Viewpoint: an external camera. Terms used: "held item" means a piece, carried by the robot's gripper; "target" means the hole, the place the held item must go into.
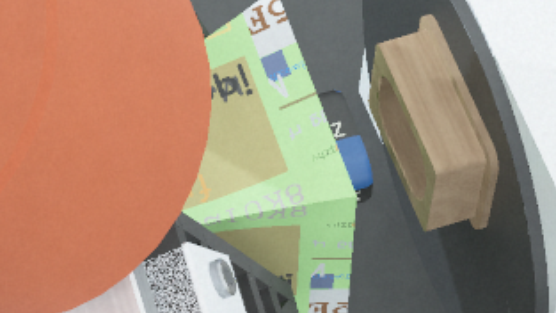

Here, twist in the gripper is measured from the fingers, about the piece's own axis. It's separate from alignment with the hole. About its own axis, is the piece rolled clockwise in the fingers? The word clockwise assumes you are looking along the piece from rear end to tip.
No

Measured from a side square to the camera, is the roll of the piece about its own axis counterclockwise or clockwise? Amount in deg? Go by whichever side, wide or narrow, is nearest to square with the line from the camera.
Counterclockwise, 30°

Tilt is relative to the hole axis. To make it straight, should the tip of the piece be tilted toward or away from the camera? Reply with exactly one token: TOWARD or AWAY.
AWAY
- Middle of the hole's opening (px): x=401, y=138
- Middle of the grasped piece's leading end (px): x=354, y=144
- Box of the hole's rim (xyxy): [377, 77, 425, 199]
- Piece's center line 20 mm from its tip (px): x=226, y=179
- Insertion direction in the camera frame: [0.96, -0.29, 0.06]
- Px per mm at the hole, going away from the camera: 1.7
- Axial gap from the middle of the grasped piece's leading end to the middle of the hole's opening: 7.1 mm
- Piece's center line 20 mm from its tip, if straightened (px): x=228, y=181
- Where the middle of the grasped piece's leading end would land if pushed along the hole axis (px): x=399, y=131
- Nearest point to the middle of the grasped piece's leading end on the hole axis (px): x=356, y=151
